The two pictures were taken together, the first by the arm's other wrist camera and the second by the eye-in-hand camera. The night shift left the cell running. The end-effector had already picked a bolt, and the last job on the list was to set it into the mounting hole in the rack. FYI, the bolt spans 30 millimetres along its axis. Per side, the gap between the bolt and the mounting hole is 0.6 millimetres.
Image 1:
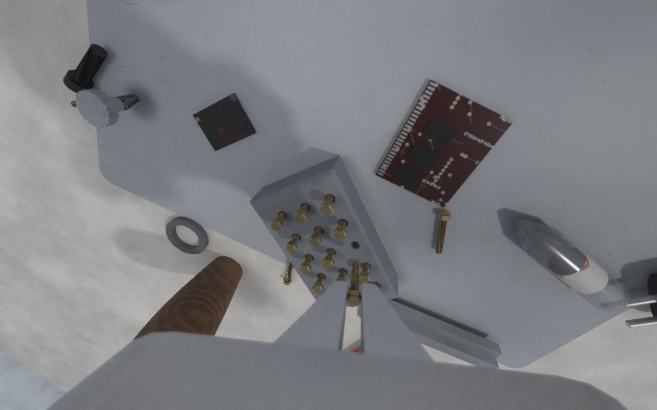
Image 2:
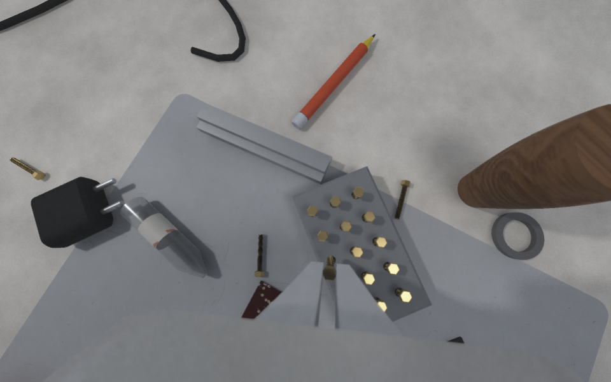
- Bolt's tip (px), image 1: (355, 263)
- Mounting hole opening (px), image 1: (354, 245)
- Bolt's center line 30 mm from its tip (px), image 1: (353, 301)
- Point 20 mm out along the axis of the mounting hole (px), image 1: (350, 269)
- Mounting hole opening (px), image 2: (332, 260)
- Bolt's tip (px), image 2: (330, 259)
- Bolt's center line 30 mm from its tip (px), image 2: (329, 274)
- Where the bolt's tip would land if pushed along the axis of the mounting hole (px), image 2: (329, 257)
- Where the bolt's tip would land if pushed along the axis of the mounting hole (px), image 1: (358, 248)

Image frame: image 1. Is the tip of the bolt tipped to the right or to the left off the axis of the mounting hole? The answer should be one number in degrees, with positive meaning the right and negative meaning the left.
-3

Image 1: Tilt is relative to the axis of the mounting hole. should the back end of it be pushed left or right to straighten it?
left

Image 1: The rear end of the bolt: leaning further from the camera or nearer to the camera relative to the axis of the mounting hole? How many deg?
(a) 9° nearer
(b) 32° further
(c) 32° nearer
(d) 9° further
a

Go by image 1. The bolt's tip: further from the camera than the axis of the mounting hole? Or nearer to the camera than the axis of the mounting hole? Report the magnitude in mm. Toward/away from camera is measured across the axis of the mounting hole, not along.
Further, 1.6 mm

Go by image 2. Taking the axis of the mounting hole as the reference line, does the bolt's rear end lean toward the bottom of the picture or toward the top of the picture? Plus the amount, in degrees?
Down, 9°

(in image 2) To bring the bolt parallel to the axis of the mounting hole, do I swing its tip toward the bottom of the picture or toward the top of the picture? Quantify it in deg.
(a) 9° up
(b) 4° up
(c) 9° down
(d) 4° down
c
